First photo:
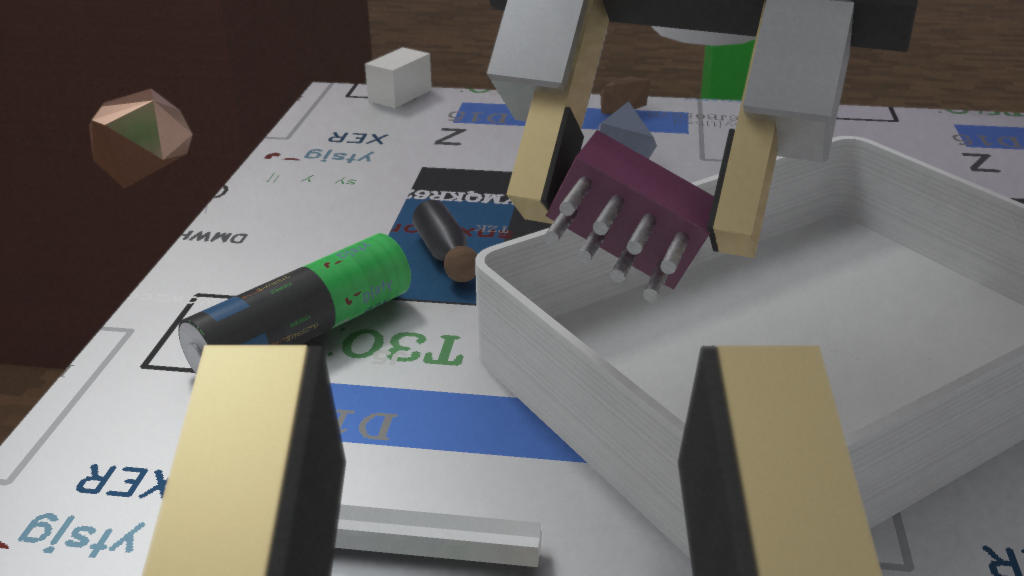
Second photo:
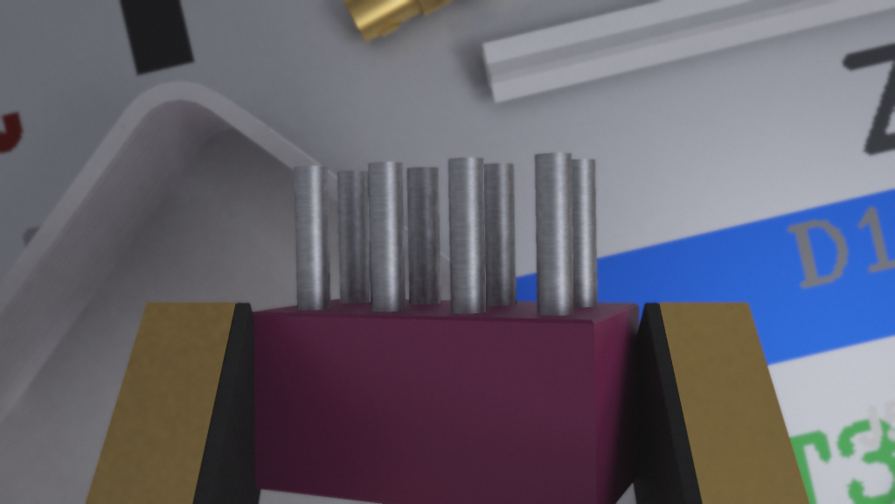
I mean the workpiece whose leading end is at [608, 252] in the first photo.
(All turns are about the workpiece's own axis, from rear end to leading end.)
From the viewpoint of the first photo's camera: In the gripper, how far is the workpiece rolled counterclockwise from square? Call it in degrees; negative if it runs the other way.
-24
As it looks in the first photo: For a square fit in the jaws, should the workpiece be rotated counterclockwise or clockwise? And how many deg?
Counterclockwise, 24 degrees
